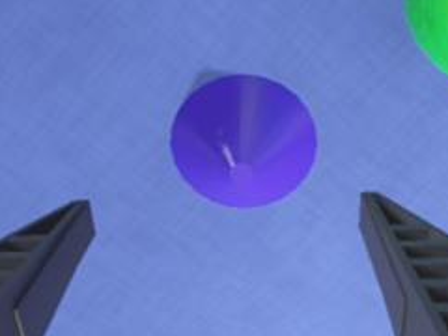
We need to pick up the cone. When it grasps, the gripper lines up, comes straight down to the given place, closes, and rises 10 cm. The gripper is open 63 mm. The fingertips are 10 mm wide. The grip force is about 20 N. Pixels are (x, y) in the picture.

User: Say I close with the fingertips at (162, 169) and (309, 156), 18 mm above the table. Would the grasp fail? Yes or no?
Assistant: Yes
